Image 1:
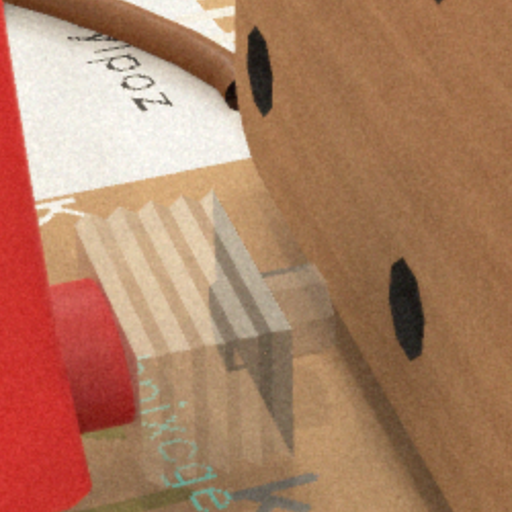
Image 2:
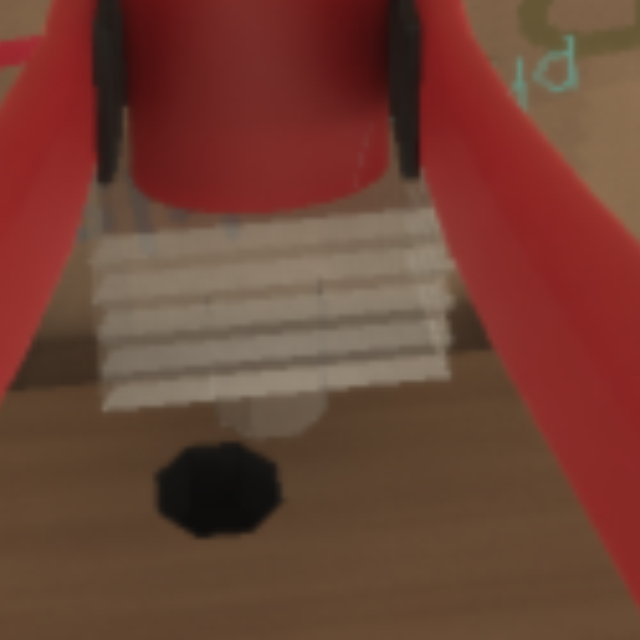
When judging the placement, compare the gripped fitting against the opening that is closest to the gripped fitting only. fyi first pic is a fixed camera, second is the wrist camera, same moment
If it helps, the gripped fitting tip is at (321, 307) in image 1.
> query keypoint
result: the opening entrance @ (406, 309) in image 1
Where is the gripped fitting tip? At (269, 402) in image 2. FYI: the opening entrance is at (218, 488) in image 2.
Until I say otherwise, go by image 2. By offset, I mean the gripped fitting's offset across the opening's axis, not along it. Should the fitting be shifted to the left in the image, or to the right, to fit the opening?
It should be shifted to the left.
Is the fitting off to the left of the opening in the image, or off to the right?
It's off to the right.
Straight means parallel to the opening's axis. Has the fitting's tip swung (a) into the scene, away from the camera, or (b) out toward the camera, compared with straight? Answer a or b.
b
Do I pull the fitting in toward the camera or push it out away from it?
Pull it in toward the camera, 2 mm.
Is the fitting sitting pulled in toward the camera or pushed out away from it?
Pushed out away from the camera, 2 mm.
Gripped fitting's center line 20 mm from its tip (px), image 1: (115, 348)
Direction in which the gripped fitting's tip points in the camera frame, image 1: [0.95, -0.20, 0.25]
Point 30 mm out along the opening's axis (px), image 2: (207, 161)
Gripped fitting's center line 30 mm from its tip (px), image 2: (256, 49)
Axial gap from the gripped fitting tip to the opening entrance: 7 mm
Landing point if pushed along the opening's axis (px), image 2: (270, 471)
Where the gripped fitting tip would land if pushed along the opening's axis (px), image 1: (391, 296)
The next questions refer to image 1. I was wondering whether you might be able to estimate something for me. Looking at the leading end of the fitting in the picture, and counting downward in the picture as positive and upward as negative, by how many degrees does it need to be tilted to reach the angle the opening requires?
+2.8°
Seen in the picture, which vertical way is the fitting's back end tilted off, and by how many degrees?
Down, 2.8°
